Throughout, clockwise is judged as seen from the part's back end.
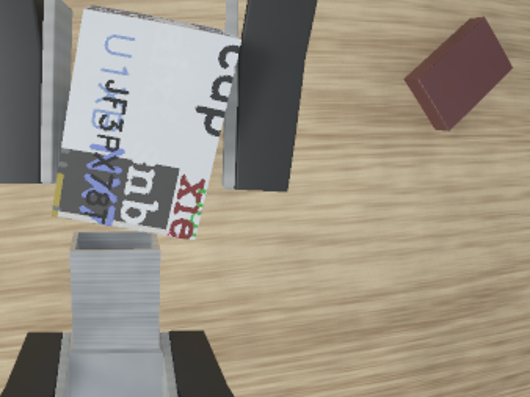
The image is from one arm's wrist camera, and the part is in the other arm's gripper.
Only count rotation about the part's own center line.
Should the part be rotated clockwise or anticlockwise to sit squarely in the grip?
Clockwise
